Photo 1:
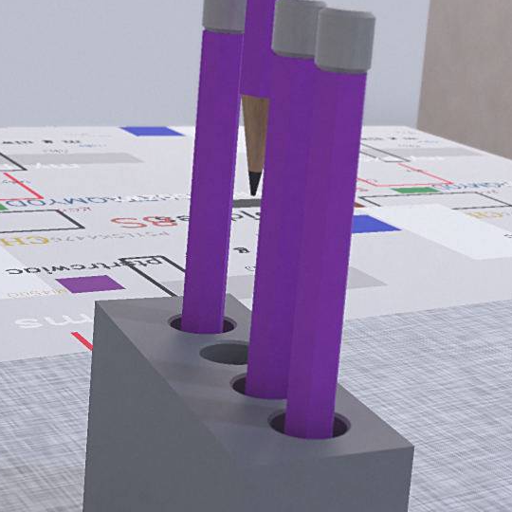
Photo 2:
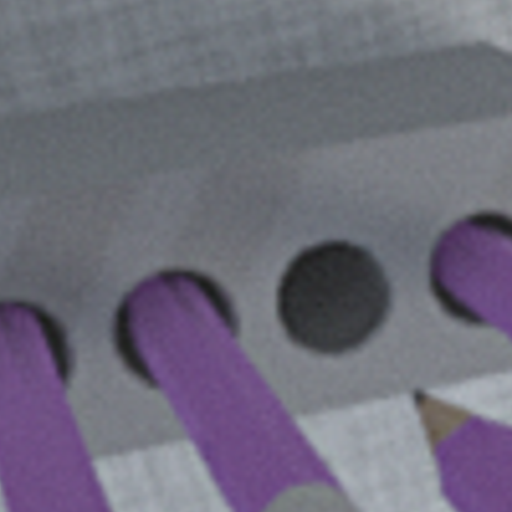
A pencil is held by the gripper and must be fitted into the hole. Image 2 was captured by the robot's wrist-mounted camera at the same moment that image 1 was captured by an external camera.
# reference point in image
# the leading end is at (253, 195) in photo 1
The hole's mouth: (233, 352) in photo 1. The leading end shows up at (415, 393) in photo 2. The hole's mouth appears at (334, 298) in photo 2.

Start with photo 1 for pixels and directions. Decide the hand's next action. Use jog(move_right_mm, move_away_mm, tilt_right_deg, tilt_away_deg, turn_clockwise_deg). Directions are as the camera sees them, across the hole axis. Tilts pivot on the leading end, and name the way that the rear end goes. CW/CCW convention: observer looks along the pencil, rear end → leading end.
jog(-1.4, -0.5, 0, 0, 0)
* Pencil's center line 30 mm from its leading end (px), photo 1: (265, 56)
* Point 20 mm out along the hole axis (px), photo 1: (240, 264)
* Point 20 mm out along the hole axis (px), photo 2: (377, 342)
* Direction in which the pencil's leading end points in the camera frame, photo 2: [-0.35, -0.27, 0.90]
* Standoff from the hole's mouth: 35 mm
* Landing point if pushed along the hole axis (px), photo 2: (335, 309)
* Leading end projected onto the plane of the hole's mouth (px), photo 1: (240, 351)

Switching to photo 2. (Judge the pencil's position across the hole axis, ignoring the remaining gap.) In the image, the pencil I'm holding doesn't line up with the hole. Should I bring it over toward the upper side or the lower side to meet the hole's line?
upper

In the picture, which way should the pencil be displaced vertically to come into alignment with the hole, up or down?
Up
